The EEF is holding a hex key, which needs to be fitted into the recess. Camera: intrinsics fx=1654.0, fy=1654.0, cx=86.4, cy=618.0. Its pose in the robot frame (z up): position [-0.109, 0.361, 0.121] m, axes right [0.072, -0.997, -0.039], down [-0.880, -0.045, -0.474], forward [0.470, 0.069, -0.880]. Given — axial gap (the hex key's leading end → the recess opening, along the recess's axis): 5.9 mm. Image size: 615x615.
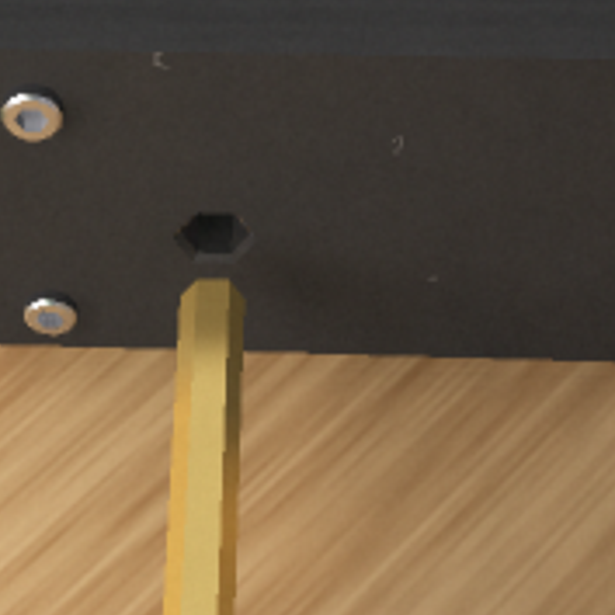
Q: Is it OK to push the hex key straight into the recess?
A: Yes. It's lined up and straight, so push it straight in.
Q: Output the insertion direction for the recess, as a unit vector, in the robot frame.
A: [1.00, 0.01, 0.00]
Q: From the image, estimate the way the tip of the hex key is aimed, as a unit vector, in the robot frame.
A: [1.00, 0.00, 0.00]
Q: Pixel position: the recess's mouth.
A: [215, 238]
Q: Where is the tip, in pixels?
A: [212, 295]
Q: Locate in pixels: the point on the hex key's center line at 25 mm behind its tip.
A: [201, 565]
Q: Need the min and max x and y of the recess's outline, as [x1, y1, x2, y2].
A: [182, 217, 247, 258]
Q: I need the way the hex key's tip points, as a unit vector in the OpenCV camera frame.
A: [0.07, -0.88, 0.47]
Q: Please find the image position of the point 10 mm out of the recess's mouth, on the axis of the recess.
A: [211, 336]
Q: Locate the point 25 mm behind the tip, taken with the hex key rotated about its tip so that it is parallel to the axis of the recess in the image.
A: [202, 565]
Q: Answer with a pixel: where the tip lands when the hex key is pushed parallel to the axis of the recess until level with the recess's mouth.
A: [214, 238]
